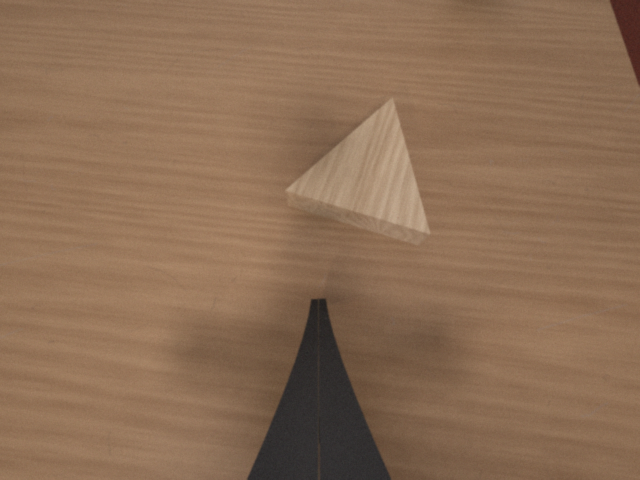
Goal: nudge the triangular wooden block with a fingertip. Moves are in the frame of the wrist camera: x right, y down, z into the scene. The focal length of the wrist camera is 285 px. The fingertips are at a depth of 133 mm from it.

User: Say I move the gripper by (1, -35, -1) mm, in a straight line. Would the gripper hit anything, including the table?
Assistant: No.

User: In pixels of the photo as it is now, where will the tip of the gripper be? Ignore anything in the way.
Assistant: (319, 231)

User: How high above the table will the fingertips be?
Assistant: 20 mm
